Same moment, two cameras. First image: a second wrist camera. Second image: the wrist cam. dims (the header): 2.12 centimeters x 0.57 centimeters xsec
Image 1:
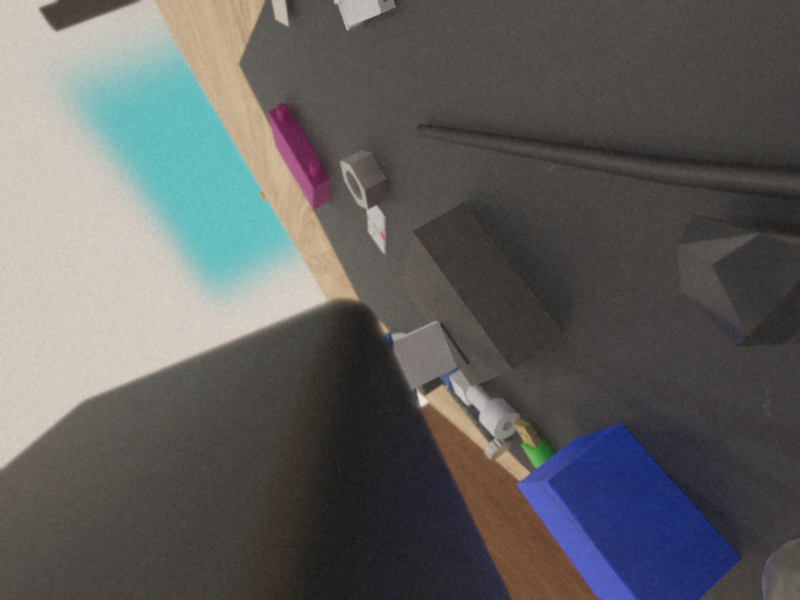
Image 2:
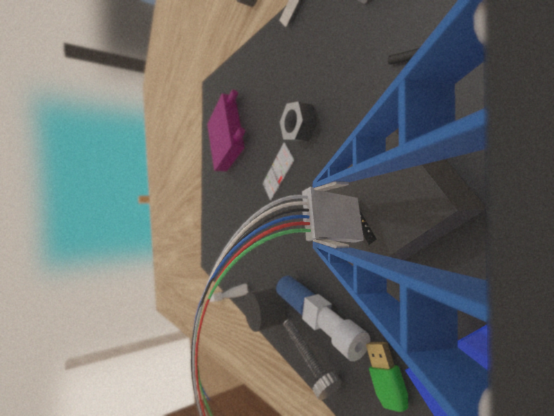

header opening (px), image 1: (454, 343)
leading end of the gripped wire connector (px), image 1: (446, 343)
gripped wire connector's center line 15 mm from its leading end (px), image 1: (415, 358)
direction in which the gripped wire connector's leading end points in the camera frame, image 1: [0.89, -0.38, 0.25]
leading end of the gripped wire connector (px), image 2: (356, 220)
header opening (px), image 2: (362, 223)
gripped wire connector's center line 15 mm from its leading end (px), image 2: (333, 216)
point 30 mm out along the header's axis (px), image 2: (314, 227)
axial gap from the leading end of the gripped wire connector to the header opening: 3.5 mm
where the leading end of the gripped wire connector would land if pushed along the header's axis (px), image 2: (361, 219)
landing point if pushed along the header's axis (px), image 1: (452, 339)

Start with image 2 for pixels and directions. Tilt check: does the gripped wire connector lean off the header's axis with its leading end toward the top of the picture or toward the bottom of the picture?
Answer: down

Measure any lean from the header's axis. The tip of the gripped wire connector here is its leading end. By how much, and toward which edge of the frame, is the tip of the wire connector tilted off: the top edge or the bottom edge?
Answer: 8° toward the bottom edge

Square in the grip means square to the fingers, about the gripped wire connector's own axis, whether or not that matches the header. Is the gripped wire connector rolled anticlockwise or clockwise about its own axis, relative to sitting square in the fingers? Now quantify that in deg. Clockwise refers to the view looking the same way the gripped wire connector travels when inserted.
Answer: 15° anticlockwise

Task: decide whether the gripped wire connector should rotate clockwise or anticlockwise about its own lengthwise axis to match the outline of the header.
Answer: anticlockwise

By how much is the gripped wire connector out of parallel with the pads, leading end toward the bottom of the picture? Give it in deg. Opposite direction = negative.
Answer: +6

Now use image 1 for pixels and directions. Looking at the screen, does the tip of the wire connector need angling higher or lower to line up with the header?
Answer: Higher
